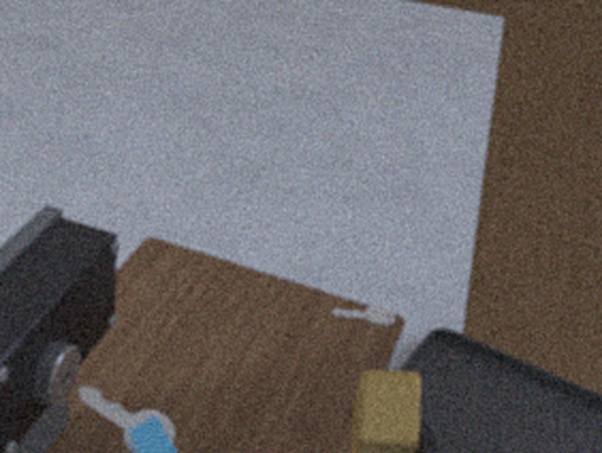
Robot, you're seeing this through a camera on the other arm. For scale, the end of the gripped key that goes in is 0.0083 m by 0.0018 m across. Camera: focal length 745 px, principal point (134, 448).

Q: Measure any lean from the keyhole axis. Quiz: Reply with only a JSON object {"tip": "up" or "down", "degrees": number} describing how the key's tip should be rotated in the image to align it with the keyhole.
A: {"tip": "down", "degrees": 14}
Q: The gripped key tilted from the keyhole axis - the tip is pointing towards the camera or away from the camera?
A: Towards
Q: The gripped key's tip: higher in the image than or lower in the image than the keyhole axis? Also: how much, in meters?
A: 0.003 m lower
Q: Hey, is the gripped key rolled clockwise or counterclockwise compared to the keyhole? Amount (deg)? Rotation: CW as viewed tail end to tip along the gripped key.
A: Unclear from this view: somewhere between 8 degrees clockwise and 45 degrees counterclockwise. I'd look again from closer, or from another side.
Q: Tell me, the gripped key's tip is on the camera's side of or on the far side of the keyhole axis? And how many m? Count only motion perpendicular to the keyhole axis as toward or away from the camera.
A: Unclear from this view: somewhere between 0.011 m to the camera's side and 0.001 m to the far side. I'd look again from closer, or from another side.
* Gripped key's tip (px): (80, 388)
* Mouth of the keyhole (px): (65, 377)
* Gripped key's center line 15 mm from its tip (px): (108, 408)
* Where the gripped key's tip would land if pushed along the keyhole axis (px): (62, 382)
